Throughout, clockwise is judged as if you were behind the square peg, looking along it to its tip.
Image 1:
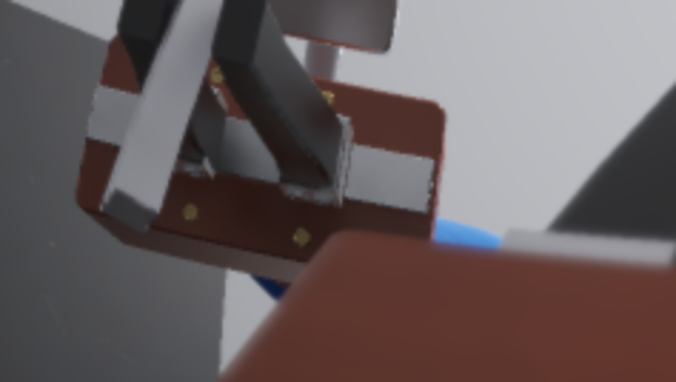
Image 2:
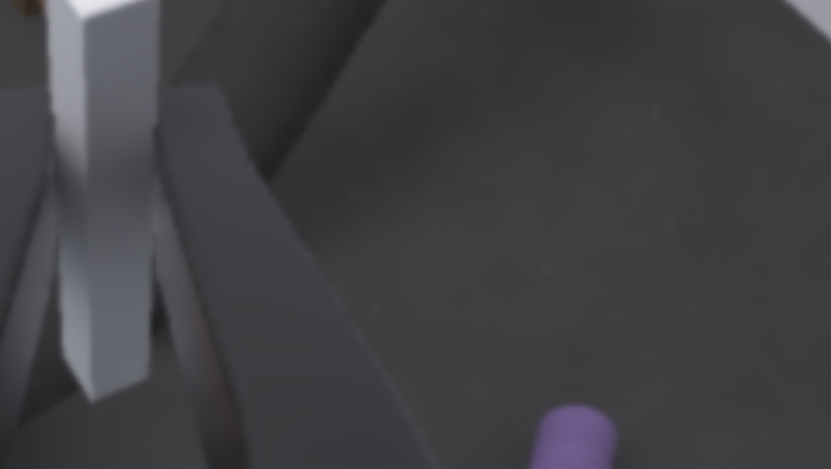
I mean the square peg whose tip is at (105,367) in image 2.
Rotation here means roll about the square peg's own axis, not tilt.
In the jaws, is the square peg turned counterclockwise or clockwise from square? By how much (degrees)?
27 deg counterclockwise
